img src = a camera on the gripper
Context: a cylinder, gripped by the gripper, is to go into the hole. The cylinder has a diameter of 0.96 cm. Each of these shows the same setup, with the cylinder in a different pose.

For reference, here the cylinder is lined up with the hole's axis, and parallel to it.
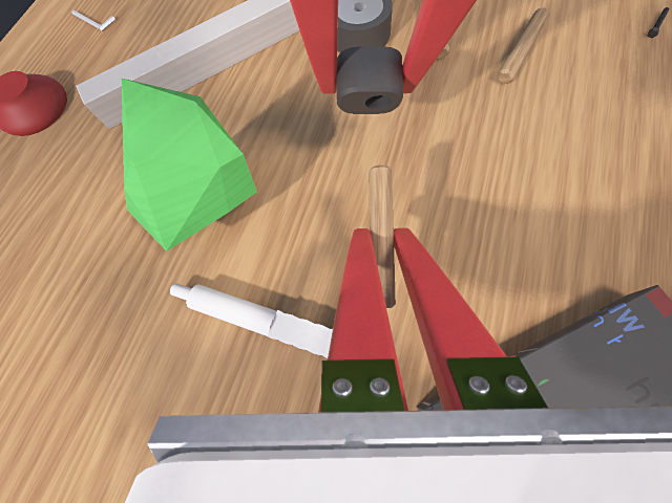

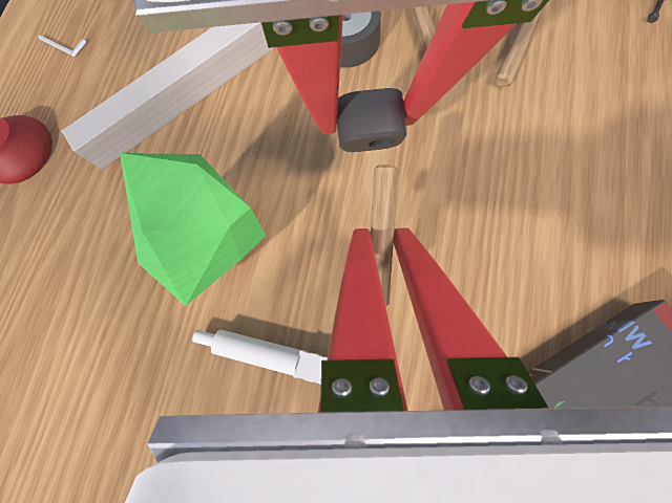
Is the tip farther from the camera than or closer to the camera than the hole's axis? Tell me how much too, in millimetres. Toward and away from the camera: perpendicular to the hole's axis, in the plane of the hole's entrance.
5.4 mm closer
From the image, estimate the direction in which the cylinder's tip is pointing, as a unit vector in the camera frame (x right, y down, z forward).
[0.05, -0.99, -0.10]

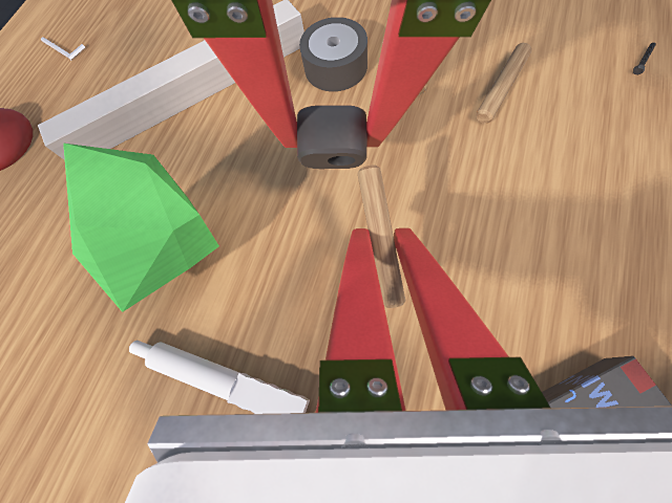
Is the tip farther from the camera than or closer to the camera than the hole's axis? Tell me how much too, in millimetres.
3.2 mm farther
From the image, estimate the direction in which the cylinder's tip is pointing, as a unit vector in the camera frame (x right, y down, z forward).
[-0.19, -0.98, 0.00]

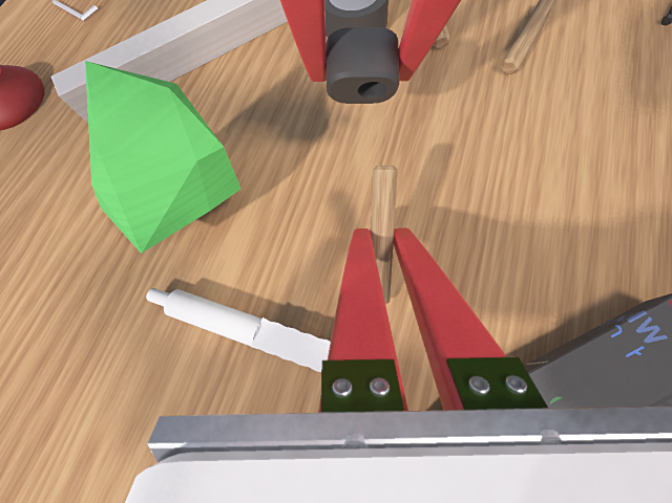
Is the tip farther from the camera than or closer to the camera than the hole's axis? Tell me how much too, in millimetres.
4.1 mm farther
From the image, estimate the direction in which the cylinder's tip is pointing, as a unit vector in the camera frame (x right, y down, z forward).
[0.01, -0.96, -0.27]

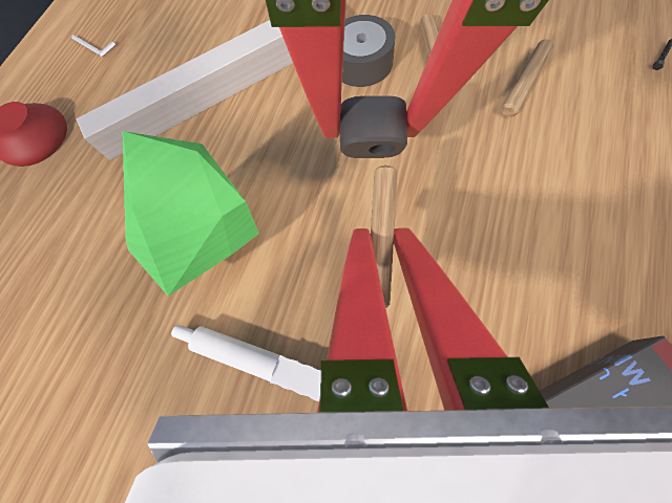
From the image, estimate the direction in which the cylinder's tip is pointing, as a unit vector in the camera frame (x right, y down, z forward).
[0.07, -0.99, 0.10]

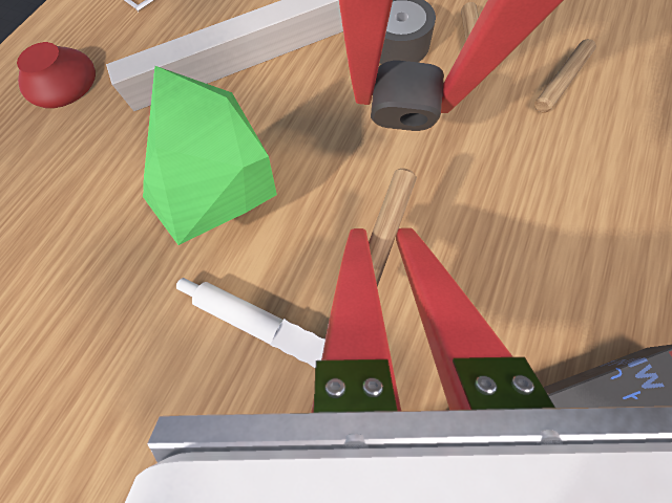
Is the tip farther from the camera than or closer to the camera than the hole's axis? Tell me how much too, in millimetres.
4.1 mm farther
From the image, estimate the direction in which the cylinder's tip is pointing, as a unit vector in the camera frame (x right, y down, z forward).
[0.35, -0.93, 0.09]

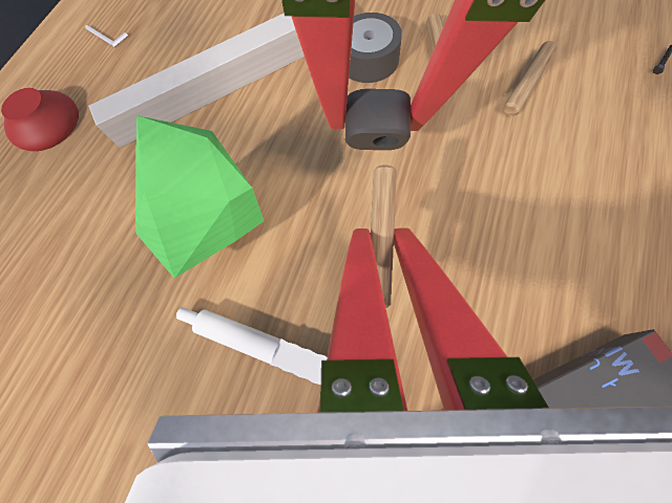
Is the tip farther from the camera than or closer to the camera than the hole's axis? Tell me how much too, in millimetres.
5.0 mm closer
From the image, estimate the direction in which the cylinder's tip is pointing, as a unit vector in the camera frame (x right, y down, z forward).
[0.06, -0.99, 0.08]
